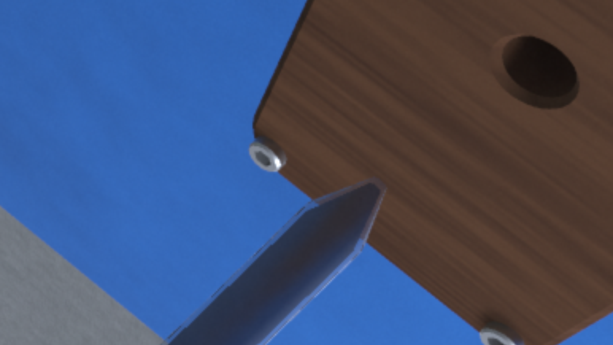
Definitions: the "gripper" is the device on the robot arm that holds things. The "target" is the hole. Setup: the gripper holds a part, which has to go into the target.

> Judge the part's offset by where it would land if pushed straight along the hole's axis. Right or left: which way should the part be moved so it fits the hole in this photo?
right
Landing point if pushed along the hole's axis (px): (495, 64)

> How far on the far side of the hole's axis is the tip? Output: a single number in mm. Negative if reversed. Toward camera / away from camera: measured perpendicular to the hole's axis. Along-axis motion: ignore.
2.6
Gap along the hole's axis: 20.5 mm
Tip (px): (378, 183)
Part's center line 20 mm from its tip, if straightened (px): (261, 304)
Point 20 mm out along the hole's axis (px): (416, 192)

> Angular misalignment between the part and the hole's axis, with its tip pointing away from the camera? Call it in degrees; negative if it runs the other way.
-3

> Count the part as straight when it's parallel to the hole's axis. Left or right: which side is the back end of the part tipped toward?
Left
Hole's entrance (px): (533, 72)
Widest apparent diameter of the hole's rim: 80 px
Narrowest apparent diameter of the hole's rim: 53 px
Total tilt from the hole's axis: 3°
